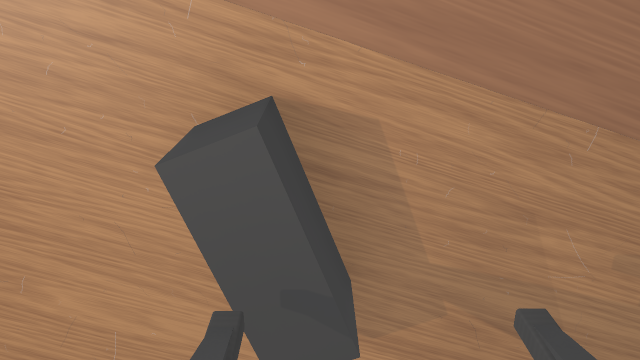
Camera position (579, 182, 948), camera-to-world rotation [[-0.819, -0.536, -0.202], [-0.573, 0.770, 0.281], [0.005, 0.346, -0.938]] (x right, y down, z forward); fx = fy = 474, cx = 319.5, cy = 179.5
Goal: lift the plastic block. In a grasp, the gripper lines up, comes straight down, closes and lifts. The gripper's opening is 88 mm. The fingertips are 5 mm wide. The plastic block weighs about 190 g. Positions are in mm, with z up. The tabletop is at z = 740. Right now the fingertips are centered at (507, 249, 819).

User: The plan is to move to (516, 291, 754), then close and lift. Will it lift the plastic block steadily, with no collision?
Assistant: Yes

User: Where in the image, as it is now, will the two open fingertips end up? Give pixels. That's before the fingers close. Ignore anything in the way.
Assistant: (201, 287) and (387, 285)

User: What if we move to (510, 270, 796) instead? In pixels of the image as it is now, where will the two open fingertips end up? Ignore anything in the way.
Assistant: (218, 317) and (448, 315)

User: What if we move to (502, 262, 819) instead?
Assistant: (237, 353) and (499, 351)

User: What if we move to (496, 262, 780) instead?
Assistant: (266, 294) and (477, 293)
